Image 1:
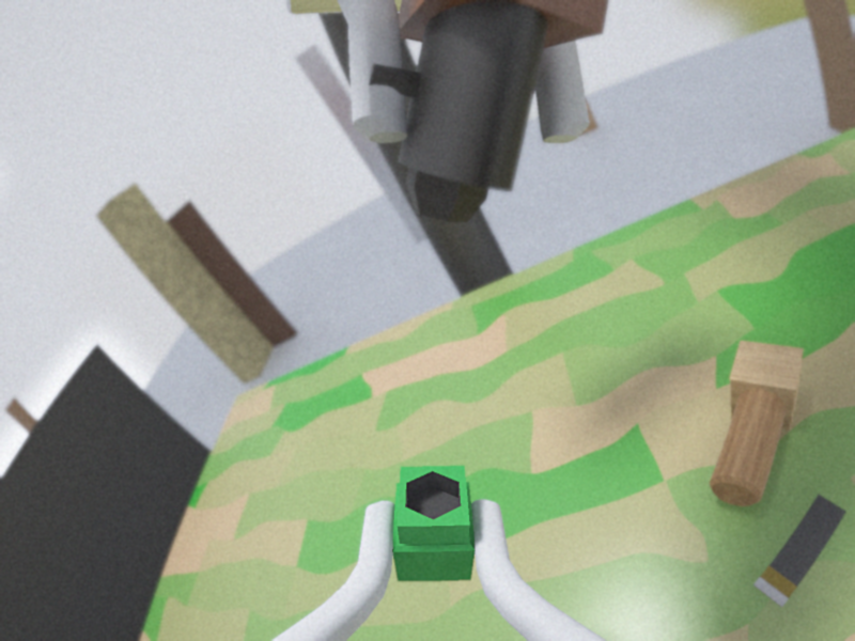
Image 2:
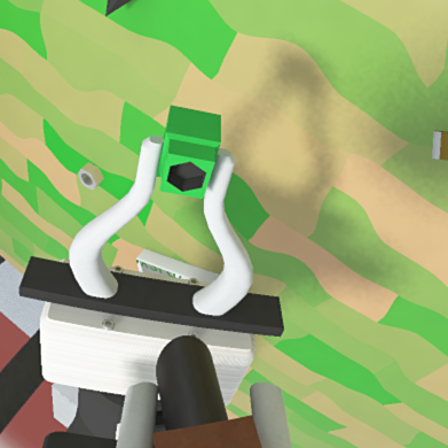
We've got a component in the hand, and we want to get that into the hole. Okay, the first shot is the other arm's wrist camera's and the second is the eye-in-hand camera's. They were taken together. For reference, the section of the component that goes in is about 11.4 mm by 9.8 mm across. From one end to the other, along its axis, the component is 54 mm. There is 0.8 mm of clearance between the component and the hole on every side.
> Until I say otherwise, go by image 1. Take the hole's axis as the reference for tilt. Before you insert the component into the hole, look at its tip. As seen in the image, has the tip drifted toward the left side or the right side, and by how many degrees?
The left side, 12 degrees

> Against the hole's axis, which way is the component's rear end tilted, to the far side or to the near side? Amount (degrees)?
8° to the far side

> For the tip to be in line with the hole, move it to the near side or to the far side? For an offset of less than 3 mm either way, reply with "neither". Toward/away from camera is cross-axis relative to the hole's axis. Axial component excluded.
neither

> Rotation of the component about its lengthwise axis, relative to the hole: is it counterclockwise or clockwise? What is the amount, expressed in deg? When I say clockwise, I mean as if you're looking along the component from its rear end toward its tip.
12° counterclockwise
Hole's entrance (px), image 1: [432, 494]
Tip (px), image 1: [440, 215]
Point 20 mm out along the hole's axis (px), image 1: [431, 427]
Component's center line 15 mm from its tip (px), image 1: [462, 107]
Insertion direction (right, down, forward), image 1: [0.02, 0.86, 0.51]
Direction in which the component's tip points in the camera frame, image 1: [-0.19, 0.91, 0.38]
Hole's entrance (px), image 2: [186, 177]
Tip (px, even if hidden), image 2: [180, 350]
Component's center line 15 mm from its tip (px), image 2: [192, 407]
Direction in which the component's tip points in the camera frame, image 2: [-0.20, -0.61, 0.77]
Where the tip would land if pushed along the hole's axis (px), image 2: [191, 177]
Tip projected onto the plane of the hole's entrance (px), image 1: [440, 493]
